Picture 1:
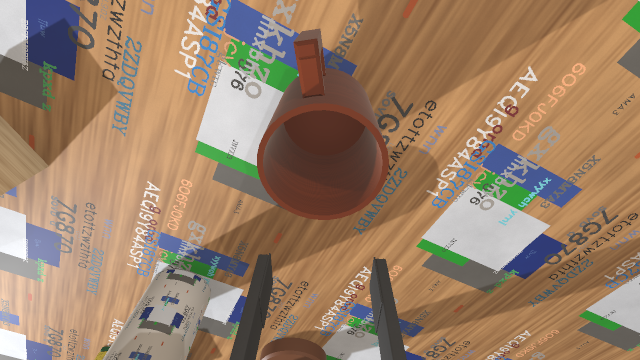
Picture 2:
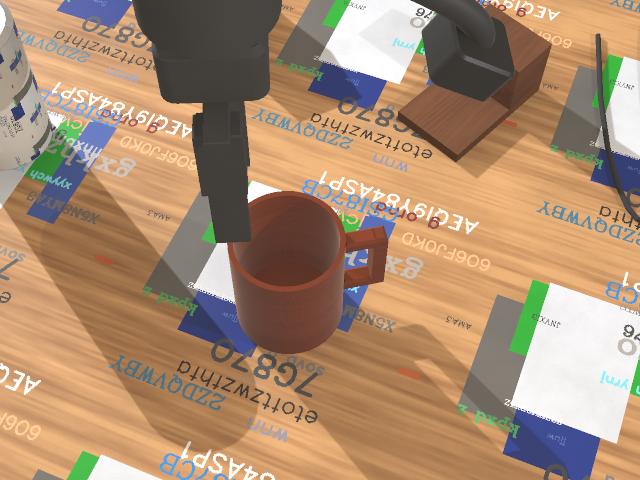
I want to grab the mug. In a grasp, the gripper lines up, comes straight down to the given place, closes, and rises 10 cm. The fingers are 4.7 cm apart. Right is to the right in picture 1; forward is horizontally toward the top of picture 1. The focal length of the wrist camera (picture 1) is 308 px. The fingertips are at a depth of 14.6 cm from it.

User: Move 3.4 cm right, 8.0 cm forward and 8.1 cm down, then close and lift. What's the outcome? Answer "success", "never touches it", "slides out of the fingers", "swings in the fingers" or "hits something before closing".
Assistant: never touches it

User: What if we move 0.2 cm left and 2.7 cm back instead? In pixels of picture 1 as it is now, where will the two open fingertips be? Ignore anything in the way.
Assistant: (272, 305) and (362, 308)

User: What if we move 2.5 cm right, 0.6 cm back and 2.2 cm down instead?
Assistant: (325, 246) and (412, 249)

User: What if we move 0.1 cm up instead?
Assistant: (271, 269) and (371, 273)

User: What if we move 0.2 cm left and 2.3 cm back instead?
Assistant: (272, 299) and (364, 303)

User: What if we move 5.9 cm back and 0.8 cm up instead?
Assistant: (278, 355) and (363, 359)

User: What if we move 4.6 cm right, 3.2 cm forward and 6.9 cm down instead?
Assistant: (362, 146) and (439, 148)

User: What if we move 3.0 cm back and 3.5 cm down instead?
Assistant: (284, 260) and (360, 262)

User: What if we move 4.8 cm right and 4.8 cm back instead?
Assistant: (366, 331) and (452, 335)
